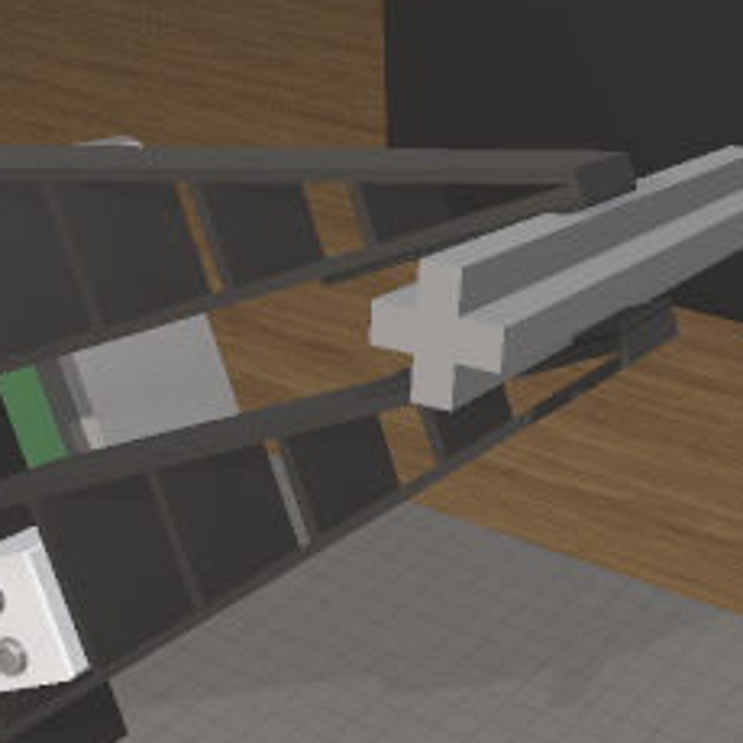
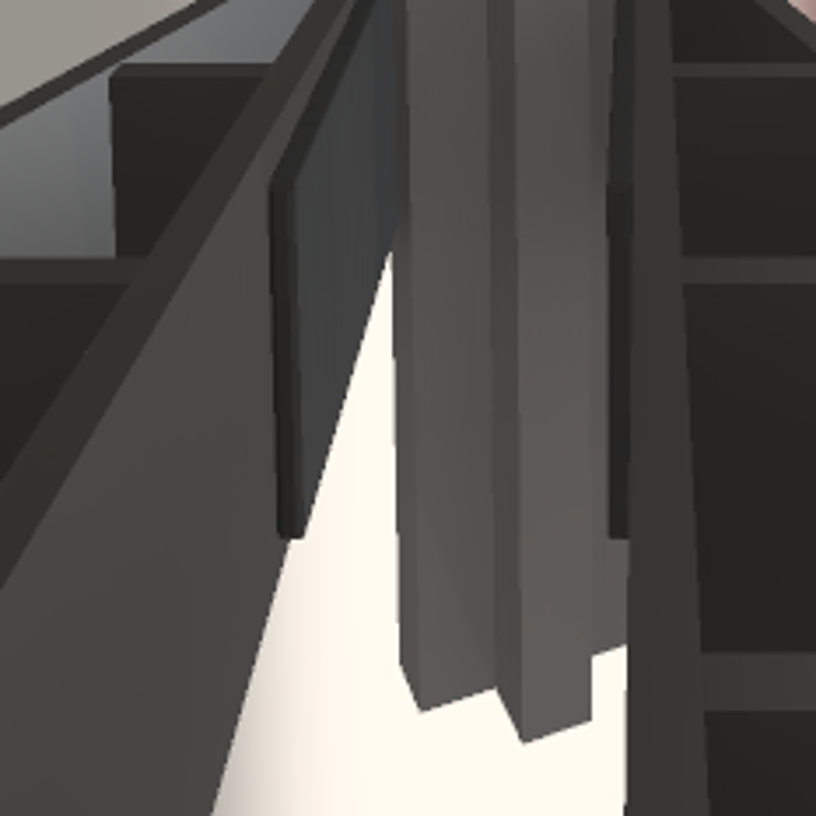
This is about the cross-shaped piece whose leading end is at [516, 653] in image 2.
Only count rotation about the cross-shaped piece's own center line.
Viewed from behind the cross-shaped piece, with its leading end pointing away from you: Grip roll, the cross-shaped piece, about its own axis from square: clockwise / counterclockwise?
counterclockwise
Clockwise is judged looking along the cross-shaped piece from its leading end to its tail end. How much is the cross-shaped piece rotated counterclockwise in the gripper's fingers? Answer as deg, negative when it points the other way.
-24
